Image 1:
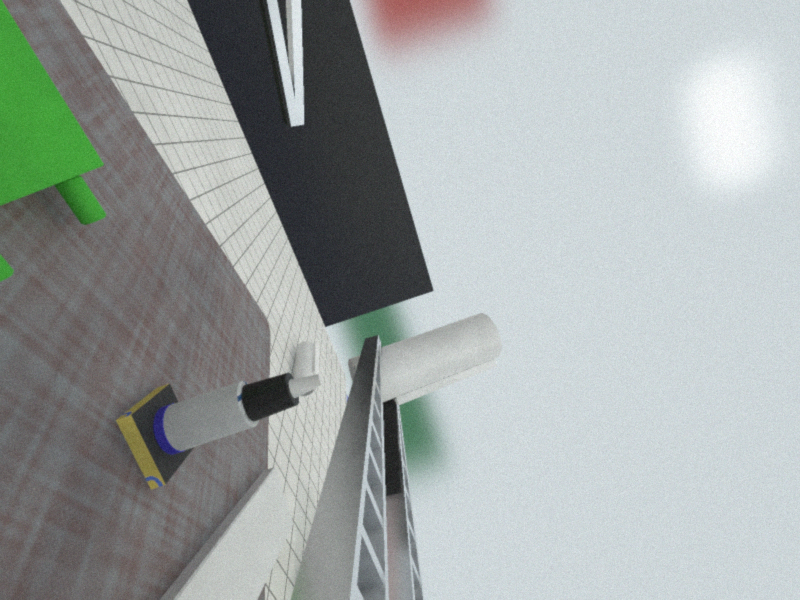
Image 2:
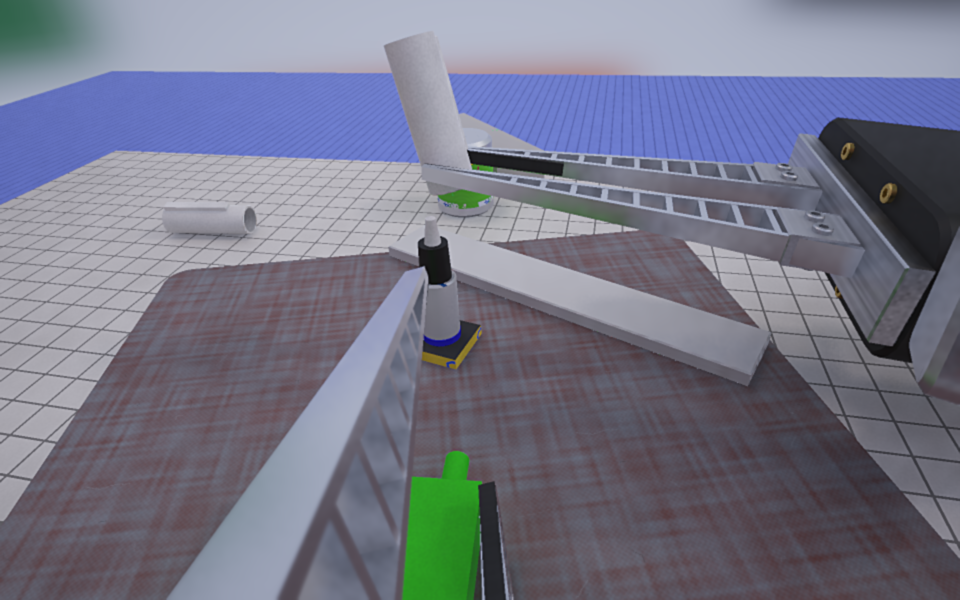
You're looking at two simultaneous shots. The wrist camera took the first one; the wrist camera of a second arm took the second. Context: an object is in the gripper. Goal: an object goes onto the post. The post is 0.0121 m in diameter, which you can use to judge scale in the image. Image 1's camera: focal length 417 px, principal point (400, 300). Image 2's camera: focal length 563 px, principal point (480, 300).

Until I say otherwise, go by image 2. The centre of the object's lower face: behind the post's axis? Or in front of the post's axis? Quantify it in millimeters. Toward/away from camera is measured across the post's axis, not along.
2 mm in front
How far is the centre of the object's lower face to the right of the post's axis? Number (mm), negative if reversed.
8
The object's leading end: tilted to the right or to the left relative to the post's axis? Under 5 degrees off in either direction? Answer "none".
Right
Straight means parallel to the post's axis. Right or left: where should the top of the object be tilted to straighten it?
right
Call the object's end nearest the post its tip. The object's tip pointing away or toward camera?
toward
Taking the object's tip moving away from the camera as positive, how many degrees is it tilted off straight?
-12°
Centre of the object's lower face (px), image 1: (356, 383)
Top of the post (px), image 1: (320, 379)
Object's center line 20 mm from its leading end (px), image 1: (416, 361)
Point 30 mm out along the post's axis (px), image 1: (409, 349)
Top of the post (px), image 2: (430, 218)
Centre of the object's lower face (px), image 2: (452, 187)
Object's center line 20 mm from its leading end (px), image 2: (434, 127)
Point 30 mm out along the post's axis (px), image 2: (421, 132)
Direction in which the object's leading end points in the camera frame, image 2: [0.26, 0.88, 0.38]
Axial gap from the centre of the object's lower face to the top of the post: 12 mm
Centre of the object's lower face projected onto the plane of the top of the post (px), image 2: (454, 219)
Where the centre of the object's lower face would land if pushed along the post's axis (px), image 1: (319, 396)
